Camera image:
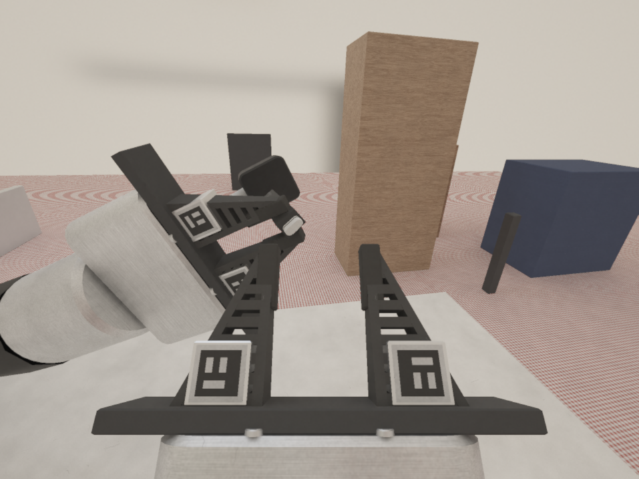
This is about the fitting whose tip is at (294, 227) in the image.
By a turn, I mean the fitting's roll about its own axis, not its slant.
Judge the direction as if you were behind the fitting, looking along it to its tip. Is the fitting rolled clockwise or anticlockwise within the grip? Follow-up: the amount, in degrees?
14° clockwise
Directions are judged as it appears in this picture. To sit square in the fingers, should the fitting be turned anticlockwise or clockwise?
clockwise
